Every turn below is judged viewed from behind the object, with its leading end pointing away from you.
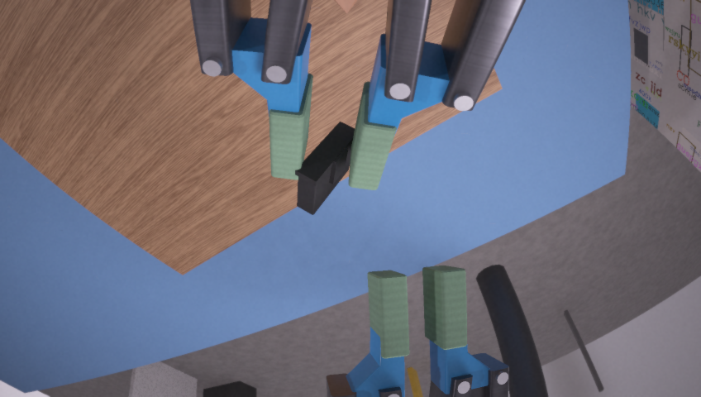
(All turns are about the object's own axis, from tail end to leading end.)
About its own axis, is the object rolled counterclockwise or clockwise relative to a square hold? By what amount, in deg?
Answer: 25.8° clockwise
